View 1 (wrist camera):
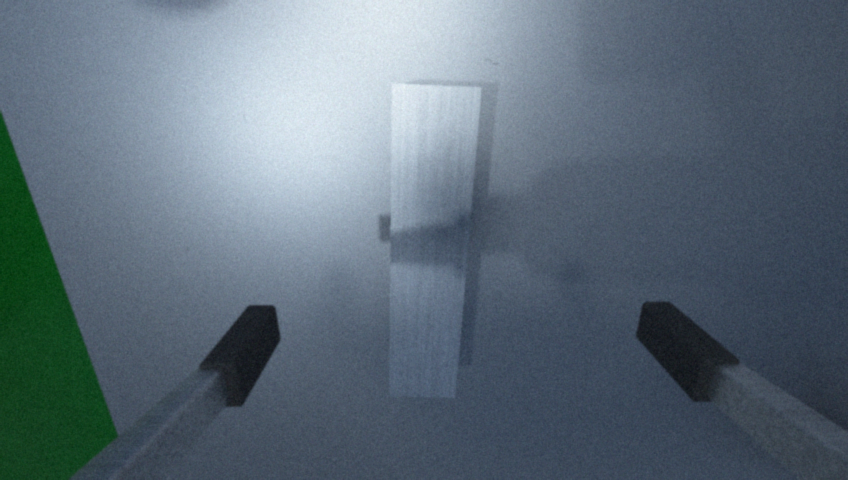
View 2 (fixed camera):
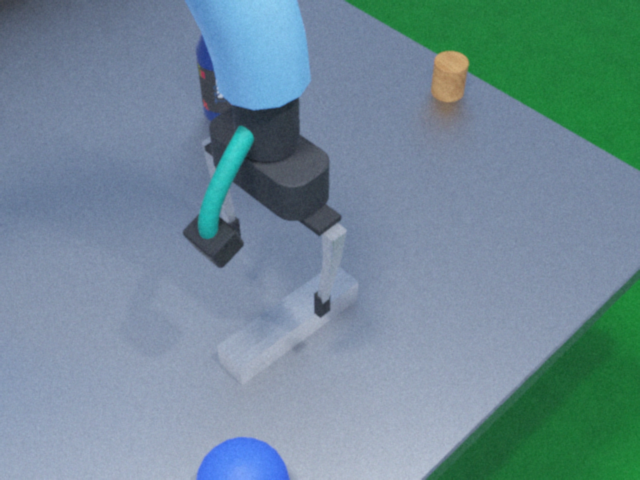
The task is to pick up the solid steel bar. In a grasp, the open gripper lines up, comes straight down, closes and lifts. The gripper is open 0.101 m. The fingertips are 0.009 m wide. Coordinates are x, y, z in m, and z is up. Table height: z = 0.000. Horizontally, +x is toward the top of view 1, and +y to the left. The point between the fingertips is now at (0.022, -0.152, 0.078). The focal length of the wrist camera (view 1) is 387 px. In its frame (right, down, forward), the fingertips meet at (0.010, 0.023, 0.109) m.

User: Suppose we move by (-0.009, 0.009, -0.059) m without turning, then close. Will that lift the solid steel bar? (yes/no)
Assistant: yes

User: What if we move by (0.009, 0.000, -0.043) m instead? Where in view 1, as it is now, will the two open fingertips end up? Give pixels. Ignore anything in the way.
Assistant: (315, 239) and (582, 237)

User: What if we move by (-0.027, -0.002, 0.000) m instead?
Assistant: (297, 398) and (628, 395)

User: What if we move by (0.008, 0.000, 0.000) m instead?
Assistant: (275, 296) and (644, 293)

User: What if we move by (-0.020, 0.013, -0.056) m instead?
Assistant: (299, 290) and (532, 288)
